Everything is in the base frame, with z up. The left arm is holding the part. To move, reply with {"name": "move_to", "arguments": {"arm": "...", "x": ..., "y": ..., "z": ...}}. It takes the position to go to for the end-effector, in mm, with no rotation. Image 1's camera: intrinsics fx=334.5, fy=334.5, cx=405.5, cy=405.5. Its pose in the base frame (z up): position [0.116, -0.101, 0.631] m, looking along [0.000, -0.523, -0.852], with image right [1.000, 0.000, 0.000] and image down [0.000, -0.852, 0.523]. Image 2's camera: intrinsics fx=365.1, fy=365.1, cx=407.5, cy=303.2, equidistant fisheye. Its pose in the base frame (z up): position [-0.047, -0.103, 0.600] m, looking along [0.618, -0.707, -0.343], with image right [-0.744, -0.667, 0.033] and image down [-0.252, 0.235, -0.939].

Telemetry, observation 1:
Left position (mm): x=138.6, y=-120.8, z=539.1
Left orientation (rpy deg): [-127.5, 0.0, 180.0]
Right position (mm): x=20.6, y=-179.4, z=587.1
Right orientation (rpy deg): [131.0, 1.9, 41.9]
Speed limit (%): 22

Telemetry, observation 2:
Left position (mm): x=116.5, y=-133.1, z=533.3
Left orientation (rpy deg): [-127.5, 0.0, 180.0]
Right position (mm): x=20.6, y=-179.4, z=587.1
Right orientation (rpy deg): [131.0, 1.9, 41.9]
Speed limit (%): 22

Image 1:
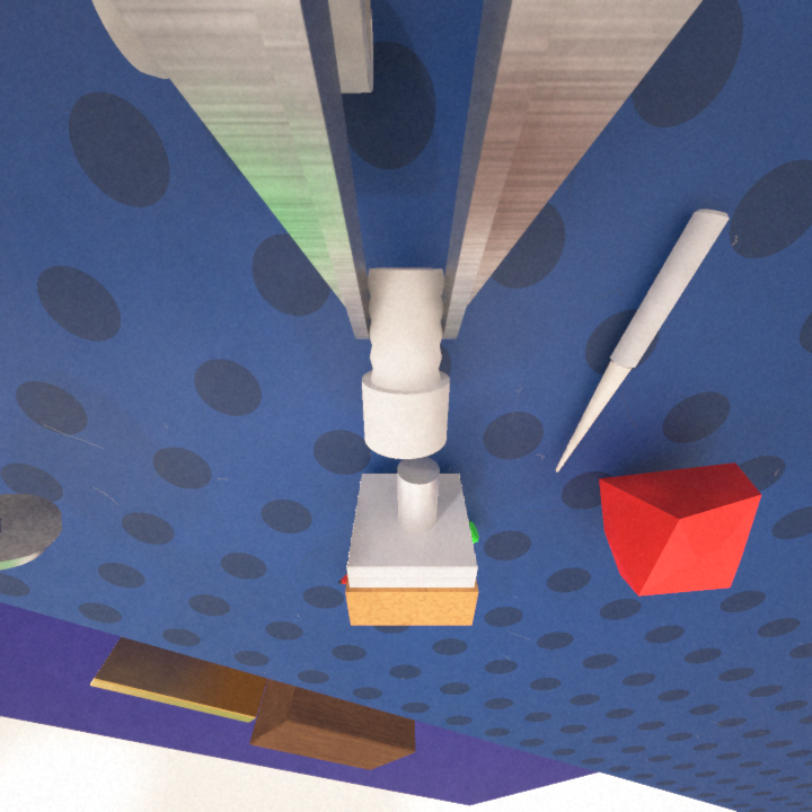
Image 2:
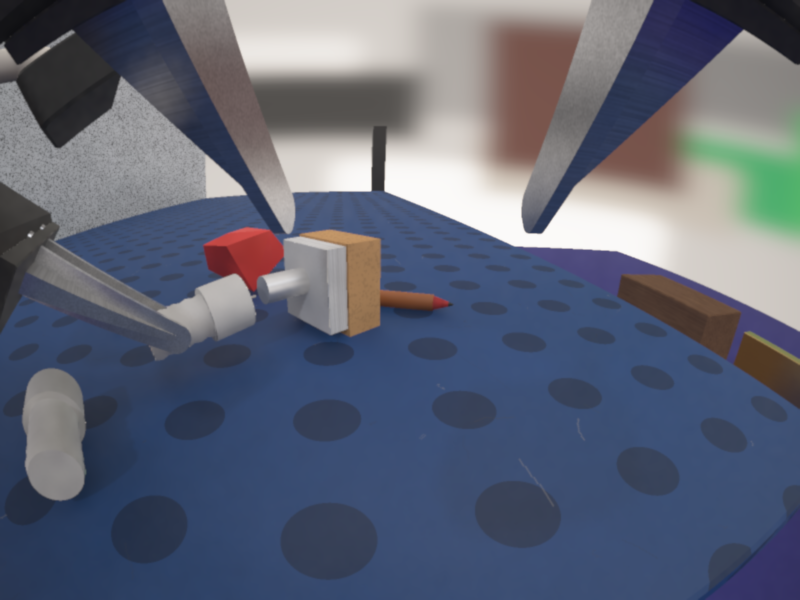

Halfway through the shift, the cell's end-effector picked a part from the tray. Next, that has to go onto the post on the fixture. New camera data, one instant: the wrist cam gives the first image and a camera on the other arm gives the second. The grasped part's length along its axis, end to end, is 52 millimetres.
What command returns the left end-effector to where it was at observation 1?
{"name": "move_to", "arguments": {"arm": "left", "x": 138.6, "y": -120.8, "z": 539.1}}
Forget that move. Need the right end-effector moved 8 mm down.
{"name": "move_to", "arguments": {"arm": "right", "x": 20.6, "y": -179.4, "z": 579.1}}
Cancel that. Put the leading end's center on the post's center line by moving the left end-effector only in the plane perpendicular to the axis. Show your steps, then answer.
Now at x=116.5, y=-133.1, z=533.3
Move by x=4.5, y=0.0, z=0.6
x: 116.5 + 4.5 = 121.0
y: -133.1 + 0.0 = -133.1
z: 533.3 + 0.6 = 533.9
Answer: {"name": "move_to", "arguments": {"arm": "left", "x": 121.0, "y": -133.1, "z": 533.9}}
